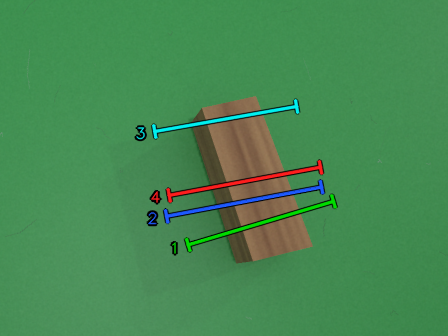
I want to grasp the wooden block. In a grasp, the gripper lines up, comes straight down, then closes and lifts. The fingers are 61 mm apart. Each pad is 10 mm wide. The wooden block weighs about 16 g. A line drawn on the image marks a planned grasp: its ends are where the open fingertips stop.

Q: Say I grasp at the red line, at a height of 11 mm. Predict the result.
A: It's held firmly, and lifts cleanly.
